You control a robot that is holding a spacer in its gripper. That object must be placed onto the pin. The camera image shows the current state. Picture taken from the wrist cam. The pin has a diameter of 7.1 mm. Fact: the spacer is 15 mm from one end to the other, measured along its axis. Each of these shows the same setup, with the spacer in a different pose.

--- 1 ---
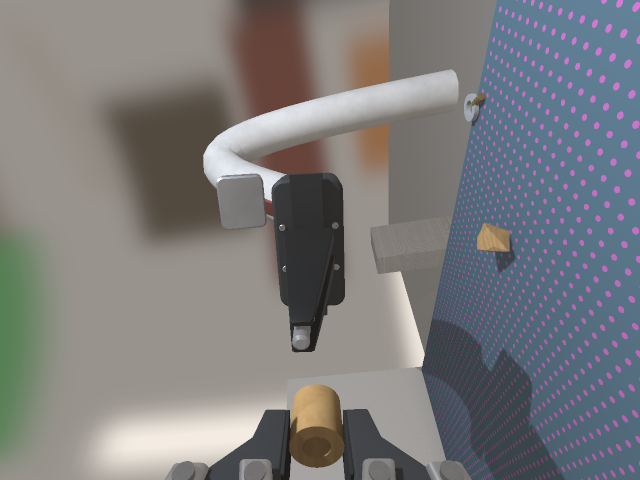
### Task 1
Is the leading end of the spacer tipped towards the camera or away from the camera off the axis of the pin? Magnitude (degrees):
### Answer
0.5 degrees towards

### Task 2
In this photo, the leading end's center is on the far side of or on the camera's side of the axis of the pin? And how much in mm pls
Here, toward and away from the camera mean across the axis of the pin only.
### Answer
1 mm to the camera's side

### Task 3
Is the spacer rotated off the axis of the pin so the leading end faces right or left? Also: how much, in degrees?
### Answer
0.9 degrees left

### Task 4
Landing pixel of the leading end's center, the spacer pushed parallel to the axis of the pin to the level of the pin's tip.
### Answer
(316, 343)

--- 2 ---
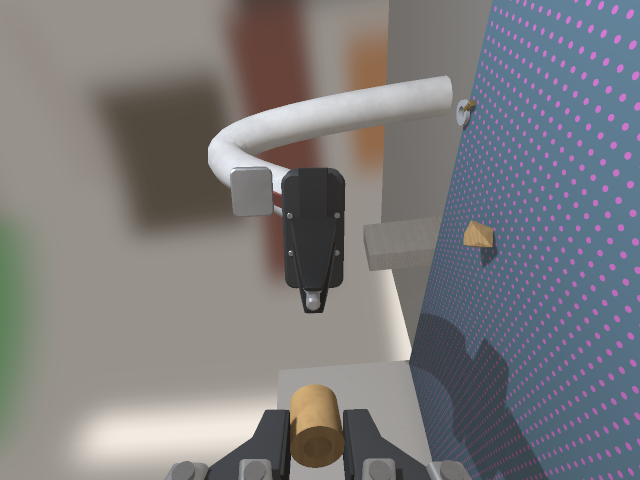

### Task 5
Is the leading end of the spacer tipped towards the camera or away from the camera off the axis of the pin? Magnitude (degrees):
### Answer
0.2 degrees away

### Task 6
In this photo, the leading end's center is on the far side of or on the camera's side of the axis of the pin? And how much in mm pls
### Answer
0 mm

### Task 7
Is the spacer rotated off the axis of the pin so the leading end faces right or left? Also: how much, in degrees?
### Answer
4.5 degrees left

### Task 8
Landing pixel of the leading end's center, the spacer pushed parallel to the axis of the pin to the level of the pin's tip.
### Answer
(313, 305)

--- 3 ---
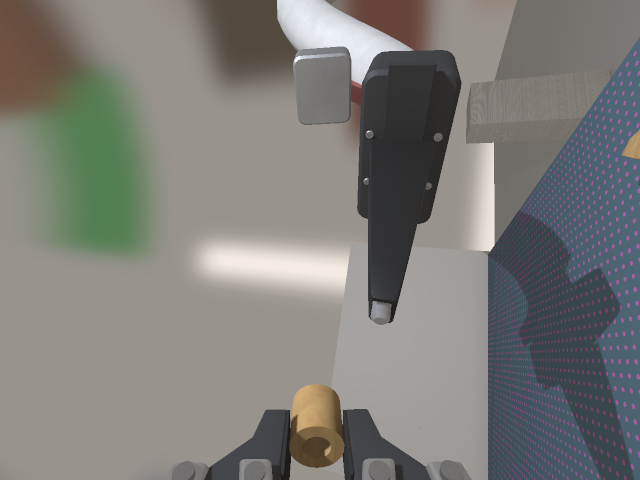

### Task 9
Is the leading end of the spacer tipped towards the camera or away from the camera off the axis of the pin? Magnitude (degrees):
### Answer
26.5 degrees away

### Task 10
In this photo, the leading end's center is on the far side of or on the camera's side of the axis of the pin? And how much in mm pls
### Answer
1 mm to the far side

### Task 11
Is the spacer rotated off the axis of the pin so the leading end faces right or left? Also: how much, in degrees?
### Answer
13.1 degrees left

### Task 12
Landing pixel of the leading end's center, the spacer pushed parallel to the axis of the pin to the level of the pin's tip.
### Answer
(337, 313)

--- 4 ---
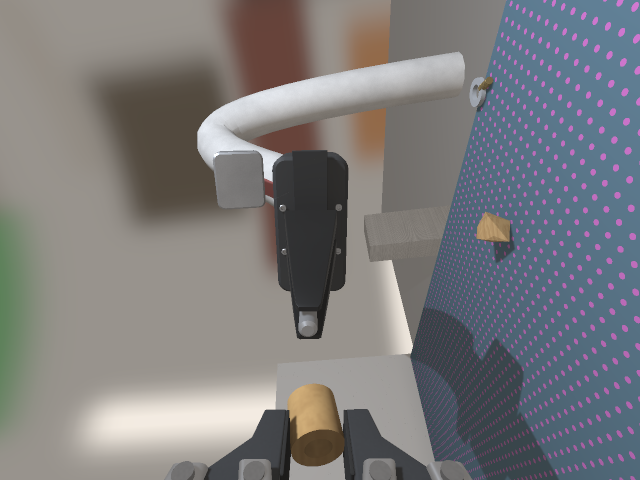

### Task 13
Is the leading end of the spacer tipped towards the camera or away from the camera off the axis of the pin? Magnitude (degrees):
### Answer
3.1 degrees towards

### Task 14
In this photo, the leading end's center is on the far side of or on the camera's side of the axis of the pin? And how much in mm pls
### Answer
9 mm to the far side

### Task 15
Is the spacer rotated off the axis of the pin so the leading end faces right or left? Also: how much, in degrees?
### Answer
8.4 degrees left

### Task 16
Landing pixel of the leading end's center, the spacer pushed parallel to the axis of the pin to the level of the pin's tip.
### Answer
(311, 350)

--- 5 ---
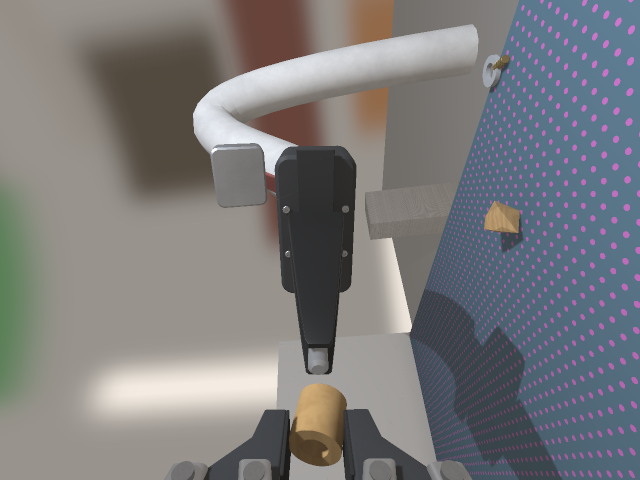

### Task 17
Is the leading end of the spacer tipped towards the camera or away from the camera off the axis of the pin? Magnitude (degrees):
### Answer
0.3 degrees towards

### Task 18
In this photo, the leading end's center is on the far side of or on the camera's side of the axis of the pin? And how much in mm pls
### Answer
0 mm

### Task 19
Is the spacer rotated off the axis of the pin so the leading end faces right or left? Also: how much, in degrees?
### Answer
10.9 degrees right

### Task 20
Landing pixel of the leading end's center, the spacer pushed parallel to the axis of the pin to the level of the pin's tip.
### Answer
(322, 369)
